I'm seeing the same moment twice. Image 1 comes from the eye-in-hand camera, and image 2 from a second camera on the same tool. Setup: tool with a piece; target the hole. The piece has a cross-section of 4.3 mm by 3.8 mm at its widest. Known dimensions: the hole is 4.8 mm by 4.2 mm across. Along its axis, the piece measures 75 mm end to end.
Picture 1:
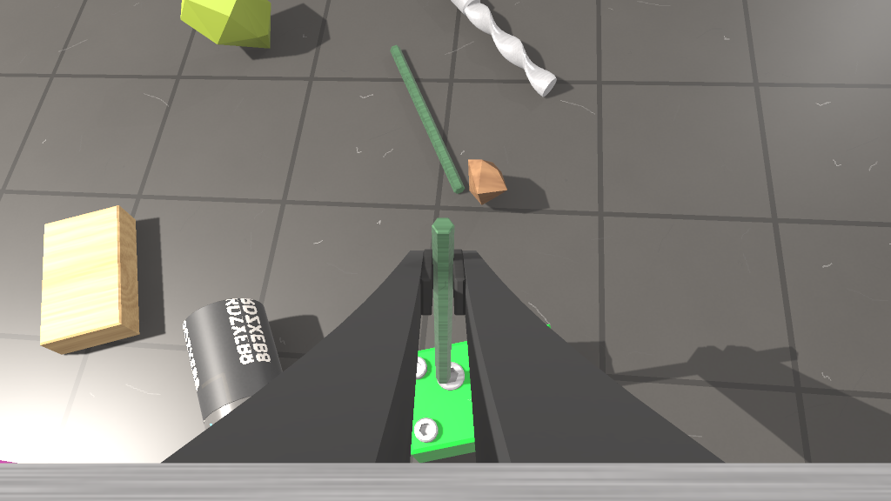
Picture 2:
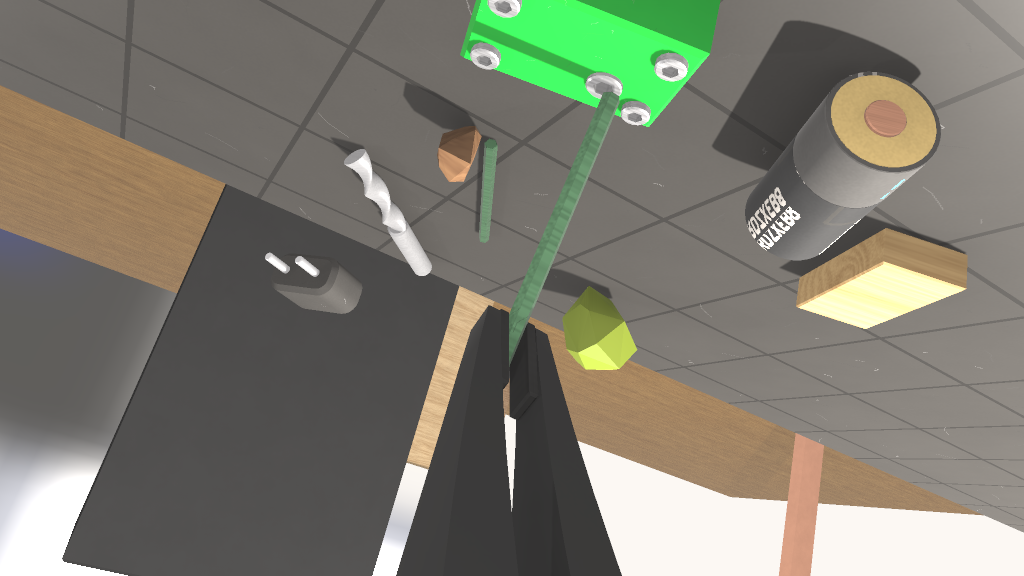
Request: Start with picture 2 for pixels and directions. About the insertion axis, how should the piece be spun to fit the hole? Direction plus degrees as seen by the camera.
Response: CCW 10°
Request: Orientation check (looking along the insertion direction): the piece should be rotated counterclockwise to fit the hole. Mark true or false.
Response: True
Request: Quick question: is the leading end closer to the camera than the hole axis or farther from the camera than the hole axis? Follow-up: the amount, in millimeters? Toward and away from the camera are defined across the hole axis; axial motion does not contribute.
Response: 0.1 mm closer
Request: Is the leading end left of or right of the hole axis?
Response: right
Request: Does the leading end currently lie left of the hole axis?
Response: no
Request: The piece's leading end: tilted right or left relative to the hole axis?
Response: right
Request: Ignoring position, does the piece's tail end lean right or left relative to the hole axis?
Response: left
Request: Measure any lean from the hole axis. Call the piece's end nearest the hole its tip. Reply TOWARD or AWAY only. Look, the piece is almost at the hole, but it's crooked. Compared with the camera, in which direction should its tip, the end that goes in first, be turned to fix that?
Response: AWAY
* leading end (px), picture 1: [443, 377]
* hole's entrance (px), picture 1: [450, 375]
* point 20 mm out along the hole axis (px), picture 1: [444, 356]
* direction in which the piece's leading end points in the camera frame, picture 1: [0.00, 0.55, 0.84]
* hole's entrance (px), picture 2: [603, 89]
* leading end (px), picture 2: [611, 96]
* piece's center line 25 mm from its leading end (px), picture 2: [570, 195]
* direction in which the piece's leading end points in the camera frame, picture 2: [0.38, -0.90, 0.23]
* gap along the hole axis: 1.5 mm
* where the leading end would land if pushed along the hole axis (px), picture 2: [613, 91]
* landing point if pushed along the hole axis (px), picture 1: [443, 378]
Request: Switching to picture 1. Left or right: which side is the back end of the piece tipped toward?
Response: Right
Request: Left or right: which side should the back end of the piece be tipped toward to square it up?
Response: Left
